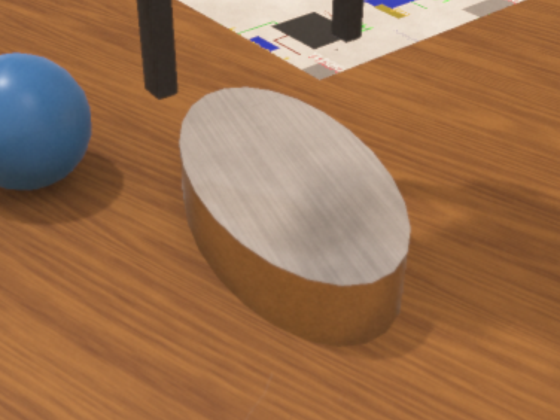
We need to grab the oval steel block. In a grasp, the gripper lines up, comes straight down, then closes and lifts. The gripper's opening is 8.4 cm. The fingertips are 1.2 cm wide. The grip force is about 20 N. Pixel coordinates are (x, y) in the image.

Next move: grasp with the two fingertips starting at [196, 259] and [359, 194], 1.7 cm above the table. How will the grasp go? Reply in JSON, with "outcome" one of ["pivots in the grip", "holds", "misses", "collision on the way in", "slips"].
{"outcome": "collision on the way in"}
